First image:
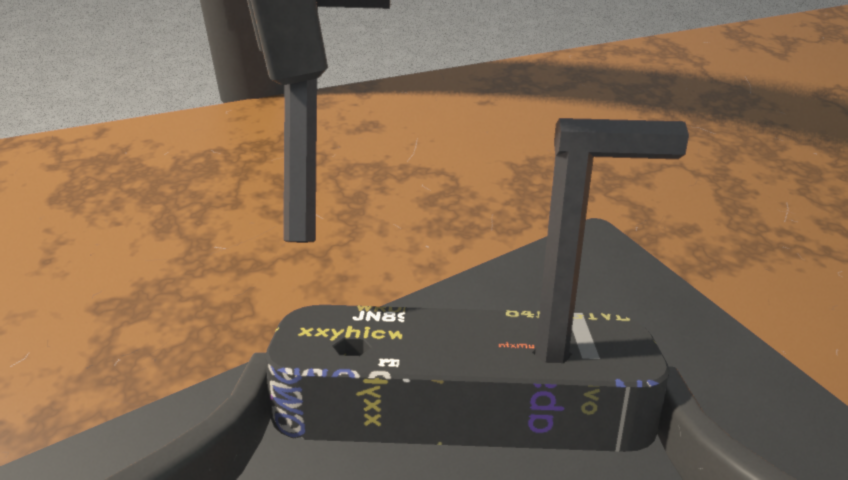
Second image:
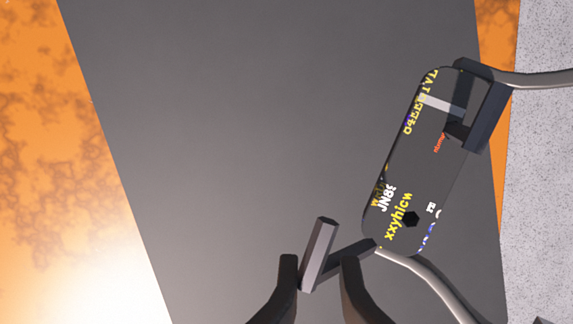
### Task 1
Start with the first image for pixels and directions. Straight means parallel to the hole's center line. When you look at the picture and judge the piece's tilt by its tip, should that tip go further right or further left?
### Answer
The tip should go further right.
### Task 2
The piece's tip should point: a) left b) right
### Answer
b
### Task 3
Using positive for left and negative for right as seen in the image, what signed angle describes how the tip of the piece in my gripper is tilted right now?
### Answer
3°
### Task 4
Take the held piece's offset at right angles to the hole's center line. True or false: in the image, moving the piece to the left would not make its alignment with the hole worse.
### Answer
False
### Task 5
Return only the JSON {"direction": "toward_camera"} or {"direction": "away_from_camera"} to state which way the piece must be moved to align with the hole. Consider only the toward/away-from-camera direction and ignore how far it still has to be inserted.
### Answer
{"direction": "toward_camera"}
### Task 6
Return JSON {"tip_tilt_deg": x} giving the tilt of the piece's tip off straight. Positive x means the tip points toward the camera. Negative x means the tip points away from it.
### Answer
{"tip_tilt_deg": 20}
